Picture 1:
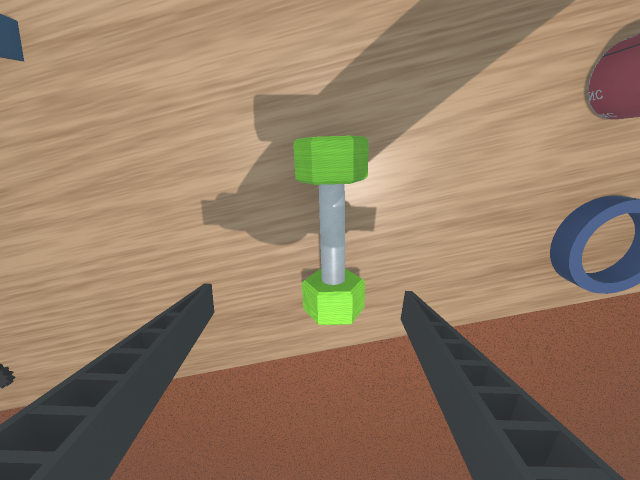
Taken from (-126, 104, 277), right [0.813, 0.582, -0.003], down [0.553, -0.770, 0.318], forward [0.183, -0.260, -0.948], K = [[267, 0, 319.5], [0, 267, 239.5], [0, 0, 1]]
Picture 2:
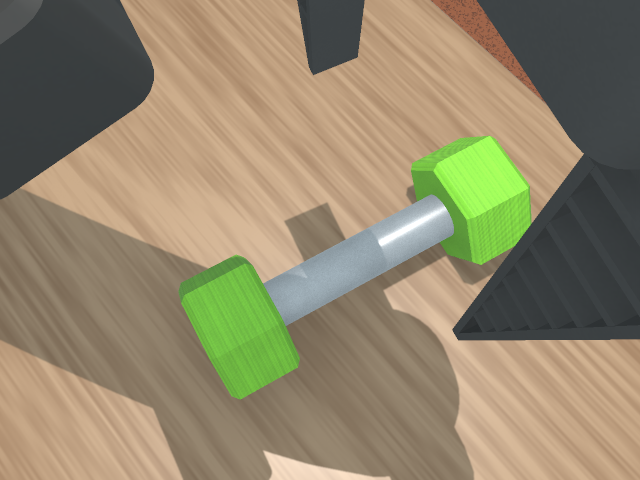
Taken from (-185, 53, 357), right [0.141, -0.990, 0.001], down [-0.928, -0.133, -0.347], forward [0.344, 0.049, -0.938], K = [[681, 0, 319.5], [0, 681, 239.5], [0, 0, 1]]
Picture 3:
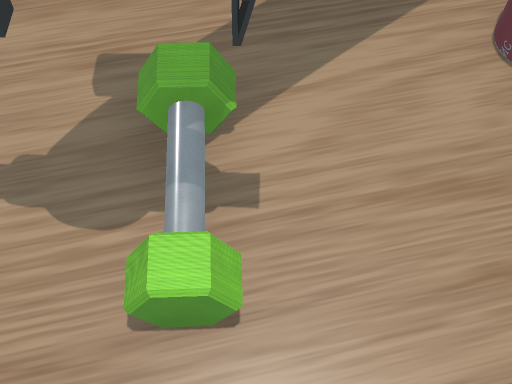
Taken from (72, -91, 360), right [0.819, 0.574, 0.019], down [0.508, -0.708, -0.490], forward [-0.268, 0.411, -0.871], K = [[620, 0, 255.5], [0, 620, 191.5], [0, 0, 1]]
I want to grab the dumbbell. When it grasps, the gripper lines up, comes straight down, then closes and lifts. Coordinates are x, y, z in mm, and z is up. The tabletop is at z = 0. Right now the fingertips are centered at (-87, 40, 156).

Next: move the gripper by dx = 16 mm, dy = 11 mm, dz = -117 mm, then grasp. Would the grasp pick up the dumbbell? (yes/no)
no

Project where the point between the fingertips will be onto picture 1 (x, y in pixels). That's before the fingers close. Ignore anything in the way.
(334, 235)

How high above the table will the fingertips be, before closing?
39 mm

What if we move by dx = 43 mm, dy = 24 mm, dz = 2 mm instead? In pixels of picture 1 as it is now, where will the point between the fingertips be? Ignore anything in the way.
(401, 313)

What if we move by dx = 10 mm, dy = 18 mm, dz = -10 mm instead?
(342, 277)

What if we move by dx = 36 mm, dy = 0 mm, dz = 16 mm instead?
(367, 356)

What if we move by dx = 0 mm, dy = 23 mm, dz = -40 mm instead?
(331, 242)

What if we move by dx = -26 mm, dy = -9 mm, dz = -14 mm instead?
(262, 275)

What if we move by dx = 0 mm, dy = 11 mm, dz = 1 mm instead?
(320, 287)

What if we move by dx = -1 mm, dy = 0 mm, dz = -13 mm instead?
(307, 288)

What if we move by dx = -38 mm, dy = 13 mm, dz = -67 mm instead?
(279, 212)
